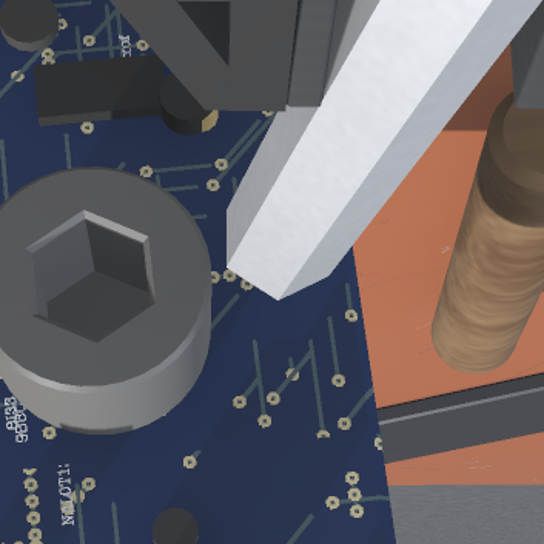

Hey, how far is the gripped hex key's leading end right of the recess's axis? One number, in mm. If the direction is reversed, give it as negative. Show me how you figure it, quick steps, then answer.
Leading end at [275, 246], recess at [90, 275]
Gap along the axis ≈ 1.8 mm
Pushed straight in, it lands at [274, 256]
Its miss has a component of 184.4 px right
Scale that way ≈ 13.76 px/mm
Offset = 184.4 / 13.76 = 13.4 mm
So: 13.4

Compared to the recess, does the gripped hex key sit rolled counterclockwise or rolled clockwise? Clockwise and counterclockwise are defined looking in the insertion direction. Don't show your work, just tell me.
clockwise

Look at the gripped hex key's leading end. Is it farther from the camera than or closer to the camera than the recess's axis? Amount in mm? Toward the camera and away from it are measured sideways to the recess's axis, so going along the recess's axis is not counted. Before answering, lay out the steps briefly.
Leading end at [275, 246], recess at [90, 275]
Gap along the axis ≈ 1.8 mm
Pushed straight in, it lands at [274, 256]
Its miss has a component of 15.3 px farther from the camera
Scale that way ≈ 12.87 px/mm
Offset = 15.3 / 12.87 = 1.2 mm
So: farther, 1.2 mm

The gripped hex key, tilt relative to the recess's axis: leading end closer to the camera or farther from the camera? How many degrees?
0°
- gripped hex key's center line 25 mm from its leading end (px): [390, 67]
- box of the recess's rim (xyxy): [32, 218, 148, 333]
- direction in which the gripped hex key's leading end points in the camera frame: [-0.22, 0.23, 0.95]
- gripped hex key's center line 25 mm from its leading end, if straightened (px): [300, 61]
